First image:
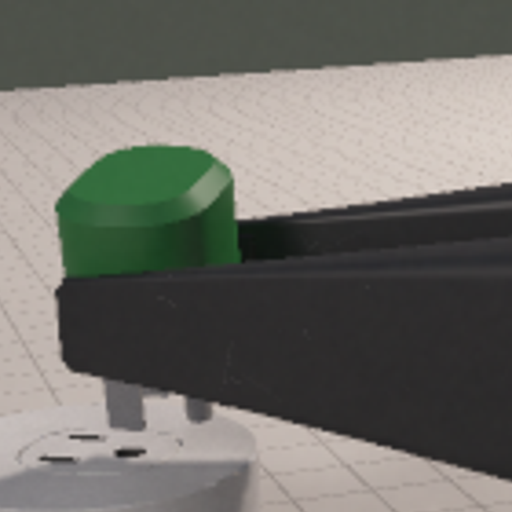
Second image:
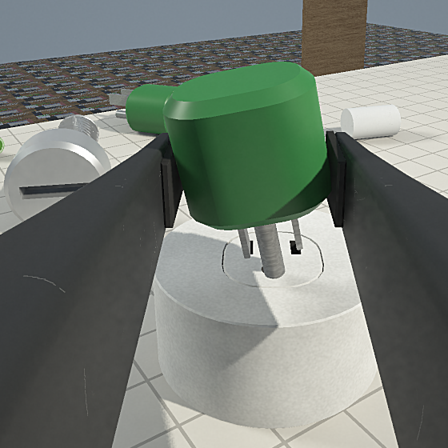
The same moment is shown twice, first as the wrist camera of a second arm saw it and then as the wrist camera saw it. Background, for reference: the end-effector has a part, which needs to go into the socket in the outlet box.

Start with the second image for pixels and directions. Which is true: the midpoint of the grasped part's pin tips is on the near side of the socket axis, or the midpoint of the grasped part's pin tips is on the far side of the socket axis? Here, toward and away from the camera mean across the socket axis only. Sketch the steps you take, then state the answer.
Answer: The second image: tip at (274, 259), socket at (272, 257)
The first image: tip at (168, 415), socket at (99, 450)
Let g be the gap along the axis, d the offset away from the second image's camera, and s the offset to the right in the second image
s ≈ 0.5 mm
In the second image it looks -0.6 mm out along the axis: 0.86 g + 0.51 d = -0.6
In the first image it looks 12.4 mm across the axis (right is positive): -0.89 d + 0.45 s = 12.4
Solving: g = 7.4 mm, d = -13.7 mm
=> Near side
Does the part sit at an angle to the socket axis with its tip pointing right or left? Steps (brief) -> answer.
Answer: Tip at (274, 259)
30 mm back along its center line: (249, 142)
If it were straight, that would be at (275, 138)
The difference has a component of 25.9 px left
At about 4.62 px/mm, that's 25.9 / 4.62 = 5.6 mm
Its top leans asin(5.6 / 30) = 11° that way, so its tip points right
=> Right
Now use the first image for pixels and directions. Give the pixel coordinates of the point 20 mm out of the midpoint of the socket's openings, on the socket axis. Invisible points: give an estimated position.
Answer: (91, 341)
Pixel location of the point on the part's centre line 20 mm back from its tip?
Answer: (157, 310)
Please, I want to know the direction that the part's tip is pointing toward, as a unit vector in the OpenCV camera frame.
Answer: [0.06, 0.85, 0.52]
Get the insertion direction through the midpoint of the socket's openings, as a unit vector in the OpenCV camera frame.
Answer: [0.04, 0.94, 0.35]
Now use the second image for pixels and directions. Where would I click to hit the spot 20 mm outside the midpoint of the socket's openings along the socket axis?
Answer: (272, 186)
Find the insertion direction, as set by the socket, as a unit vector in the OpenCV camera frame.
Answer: [0.01, 0.94, 0.34]
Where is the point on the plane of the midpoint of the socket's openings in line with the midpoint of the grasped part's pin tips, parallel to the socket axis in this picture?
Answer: (274, 286)
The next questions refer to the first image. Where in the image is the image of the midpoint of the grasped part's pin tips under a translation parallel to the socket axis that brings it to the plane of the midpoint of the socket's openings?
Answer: (170, 455)
